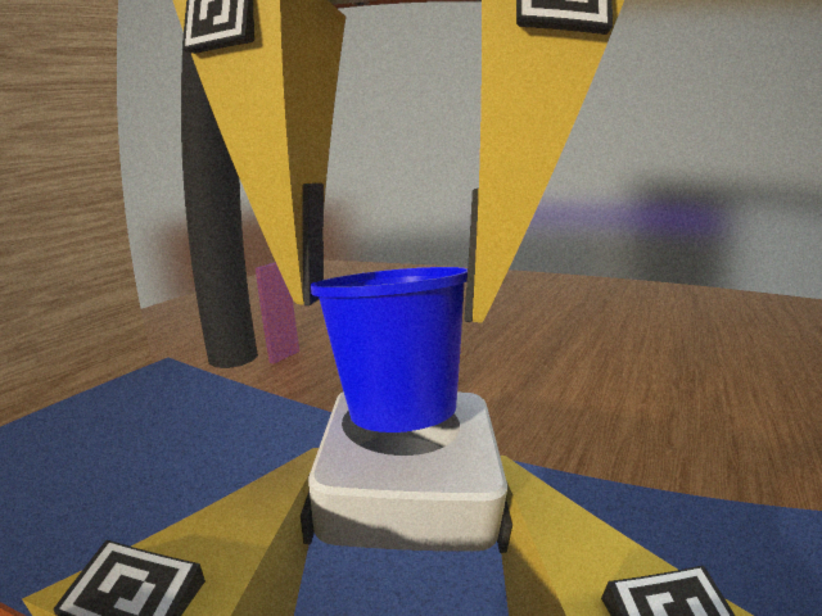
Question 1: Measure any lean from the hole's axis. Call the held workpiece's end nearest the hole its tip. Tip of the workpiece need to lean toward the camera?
No

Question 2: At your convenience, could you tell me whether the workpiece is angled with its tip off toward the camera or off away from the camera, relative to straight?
Toward

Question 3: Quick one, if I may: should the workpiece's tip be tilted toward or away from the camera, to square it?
Away

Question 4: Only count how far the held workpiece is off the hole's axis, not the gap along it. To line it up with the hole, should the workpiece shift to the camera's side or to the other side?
the camera's side

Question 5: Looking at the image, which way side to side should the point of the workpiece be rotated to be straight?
Left
